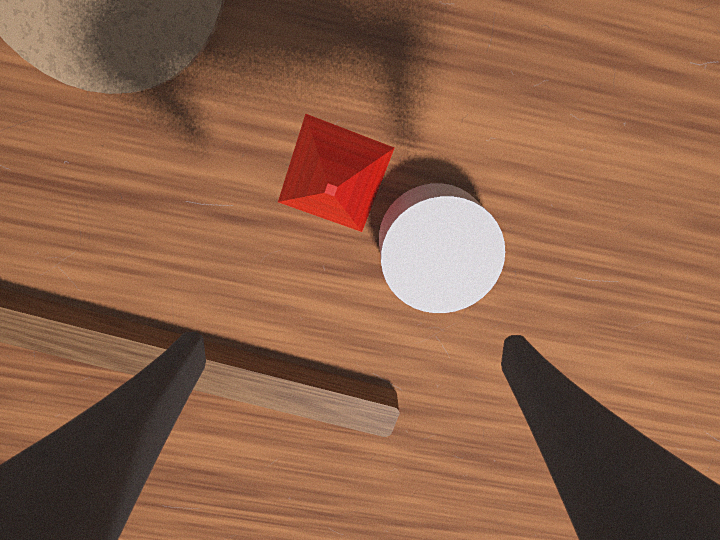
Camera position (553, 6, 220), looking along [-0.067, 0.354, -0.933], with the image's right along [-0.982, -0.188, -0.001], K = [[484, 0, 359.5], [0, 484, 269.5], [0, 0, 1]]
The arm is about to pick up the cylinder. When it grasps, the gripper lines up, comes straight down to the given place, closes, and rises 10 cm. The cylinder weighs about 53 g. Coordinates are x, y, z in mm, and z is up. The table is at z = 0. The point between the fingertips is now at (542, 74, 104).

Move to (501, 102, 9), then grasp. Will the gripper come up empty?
Yes

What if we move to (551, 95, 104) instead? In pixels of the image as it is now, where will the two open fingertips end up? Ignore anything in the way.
(166, 407) and (450, 409)
